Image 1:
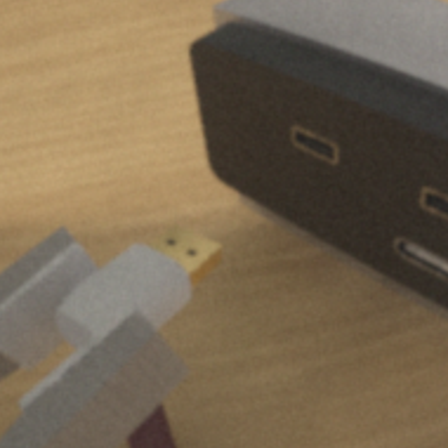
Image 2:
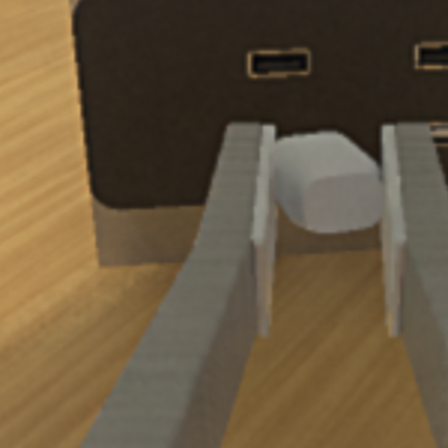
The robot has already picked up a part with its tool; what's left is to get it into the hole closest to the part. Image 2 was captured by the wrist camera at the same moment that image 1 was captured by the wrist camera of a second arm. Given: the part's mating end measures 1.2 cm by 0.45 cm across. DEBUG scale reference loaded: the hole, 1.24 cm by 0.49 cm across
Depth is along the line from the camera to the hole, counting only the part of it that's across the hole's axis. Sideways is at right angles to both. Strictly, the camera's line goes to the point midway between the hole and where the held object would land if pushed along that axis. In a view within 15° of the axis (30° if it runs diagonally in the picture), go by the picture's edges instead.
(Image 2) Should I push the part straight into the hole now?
No. Tilt the part's rear end 11 degrees left and 14 degrees farther from the camera, pivoting on its leading end. Move the part 1 mm left and 1 mm farther from the camera. Then guide it straight in.
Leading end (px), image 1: (198, 242)
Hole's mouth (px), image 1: (314, 144)
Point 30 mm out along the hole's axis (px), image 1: (231, 215)
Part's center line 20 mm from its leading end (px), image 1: (133, 294)
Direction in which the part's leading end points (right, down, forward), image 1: [0.49, -0.38, 0.78]
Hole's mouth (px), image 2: (279, 63)
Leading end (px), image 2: (293, 148)
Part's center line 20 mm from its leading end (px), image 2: (320, 177)
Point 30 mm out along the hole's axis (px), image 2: (286, 127)
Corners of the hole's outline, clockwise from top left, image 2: (250, 54), (306, 51), (307, 71), (251, 74)
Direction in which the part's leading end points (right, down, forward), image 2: [-0.25, -0.08, 0.96]
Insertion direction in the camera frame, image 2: [-0.10, -0.34, 0.93]
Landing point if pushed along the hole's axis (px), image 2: (281, 57)
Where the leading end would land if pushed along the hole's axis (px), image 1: (316, 141)
